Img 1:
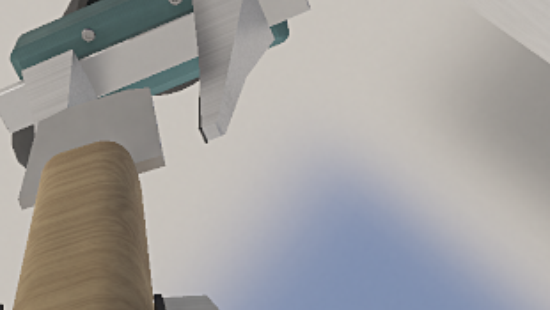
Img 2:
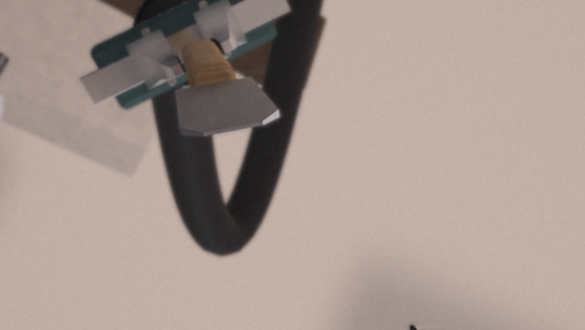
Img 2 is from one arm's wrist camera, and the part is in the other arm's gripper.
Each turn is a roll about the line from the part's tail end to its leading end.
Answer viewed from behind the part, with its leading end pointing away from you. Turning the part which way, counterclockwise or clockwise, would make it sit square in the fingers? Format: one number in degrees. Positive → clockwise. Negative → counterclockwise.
15
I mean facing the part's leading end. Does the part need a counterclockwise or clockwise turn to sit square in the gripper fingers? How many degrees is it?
Counterclockwise, 15 degrees
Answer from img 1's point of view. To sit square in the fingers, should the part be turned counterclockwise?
No
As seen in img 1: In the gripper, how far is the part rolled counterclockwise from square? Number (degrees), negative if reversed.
15
